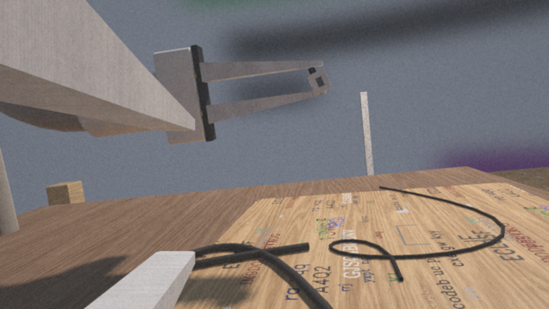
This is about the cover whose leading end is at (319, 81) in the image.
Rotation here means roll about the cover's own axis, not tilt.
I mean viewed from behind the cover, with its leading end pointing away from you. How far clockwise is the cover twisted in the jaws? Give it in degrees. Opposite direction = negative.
18
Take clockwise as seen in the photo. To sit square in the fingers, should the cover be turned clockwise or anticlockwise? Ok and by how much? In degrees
18 degrees clockwise
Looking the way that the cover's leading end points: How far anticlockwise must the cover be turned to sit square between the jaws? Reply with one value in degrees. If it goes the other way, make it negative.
18
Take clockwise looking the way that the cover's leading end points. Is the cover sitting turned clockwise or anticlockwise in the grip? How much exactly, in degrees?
18 degrees clockwise
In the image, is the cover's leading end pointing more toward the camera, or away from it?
Toward
